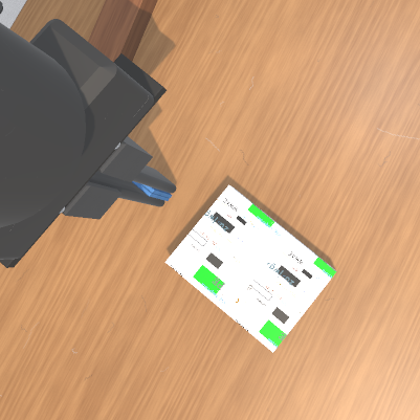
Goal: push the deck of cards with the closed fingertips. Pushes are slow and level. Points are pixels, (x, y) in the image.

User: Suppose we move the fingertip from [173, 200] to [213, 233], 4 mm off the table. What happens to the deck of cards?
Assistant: It slides along with almost no turn.
